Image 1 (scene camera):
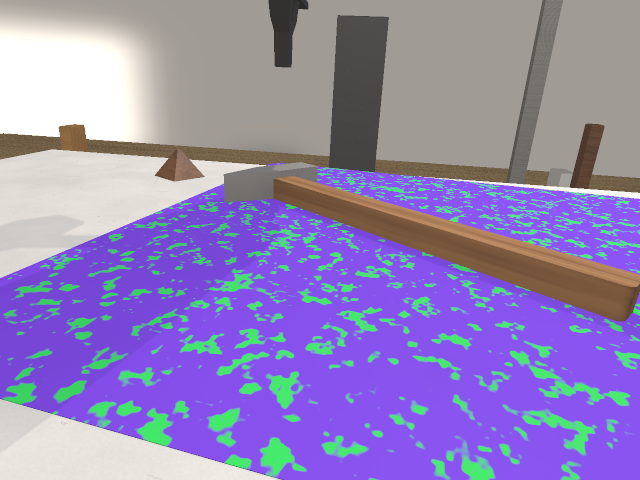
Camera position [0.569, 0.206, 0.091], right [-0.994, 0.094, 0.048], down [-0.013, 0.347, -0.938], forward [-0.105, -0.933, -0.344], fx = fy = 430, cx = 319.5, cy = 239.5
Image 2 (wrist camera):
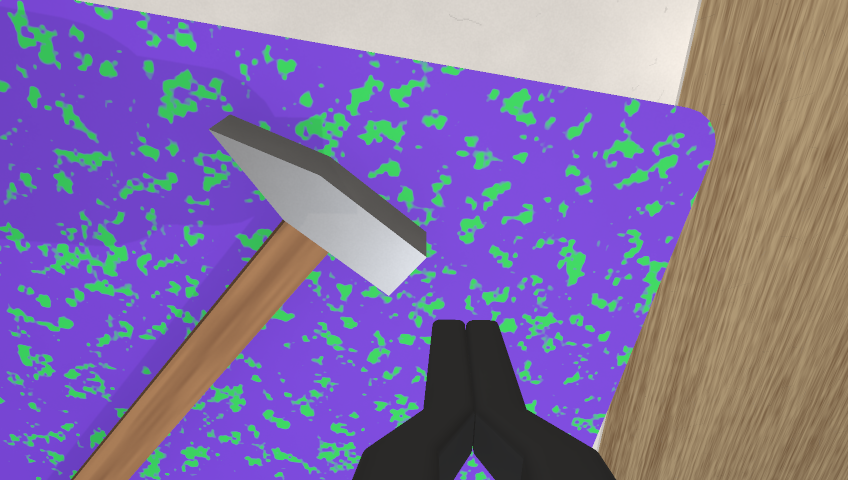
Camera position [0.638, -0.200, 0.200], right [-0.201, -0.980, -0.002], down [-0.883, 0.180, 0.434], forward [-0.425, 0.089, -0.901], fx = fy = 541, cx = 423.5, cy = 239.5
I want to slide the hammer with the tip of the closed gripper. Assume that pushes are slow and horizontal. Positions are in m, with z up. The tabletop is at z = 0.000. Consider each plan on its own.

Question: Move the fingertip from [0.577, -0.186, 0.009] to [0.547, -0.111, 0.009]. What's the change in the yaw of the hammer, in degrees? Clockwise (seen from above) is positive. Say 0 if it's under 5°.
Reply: 0

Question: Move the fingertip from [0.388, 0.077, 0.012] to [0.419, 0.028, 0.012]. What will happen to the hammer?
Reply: It slides along with almost no turn.

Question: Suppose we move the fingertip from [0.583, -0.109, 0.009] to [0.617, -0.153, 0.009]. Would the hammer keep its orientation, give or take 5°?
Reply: No.

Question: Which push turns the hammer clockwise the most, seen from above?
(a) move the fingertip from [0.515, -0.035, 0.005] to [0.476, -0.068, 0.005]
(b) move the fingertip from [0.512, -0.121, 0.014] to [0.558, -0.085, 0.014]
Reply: (b)

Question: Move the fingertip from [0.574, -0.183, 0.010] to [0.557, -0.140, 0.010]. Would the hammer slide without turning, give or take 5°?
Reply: Yes

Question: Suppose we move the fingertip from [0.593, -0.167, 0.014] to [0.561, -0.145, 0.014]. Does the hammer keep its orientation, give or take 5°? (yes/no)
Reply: yes
